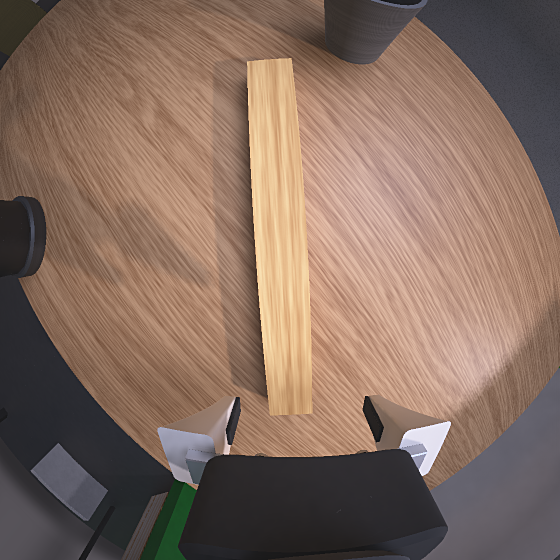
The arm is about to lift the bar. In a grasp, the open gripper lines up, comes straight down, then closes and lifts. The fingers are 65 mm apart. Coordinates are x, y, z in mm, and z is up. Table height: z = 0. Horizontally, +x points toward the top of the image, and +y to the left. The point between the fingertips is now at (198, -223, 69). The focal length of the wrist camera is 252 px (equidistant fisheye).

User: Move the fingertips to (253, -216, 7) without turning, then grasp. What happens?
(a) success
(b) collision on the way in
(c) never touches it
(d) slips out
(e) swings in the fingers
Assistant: a

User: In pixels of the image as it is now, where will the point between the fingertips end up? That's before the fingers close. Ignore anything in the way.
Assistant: (289, 281)

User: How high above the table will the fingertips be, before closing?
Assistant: 7 mm
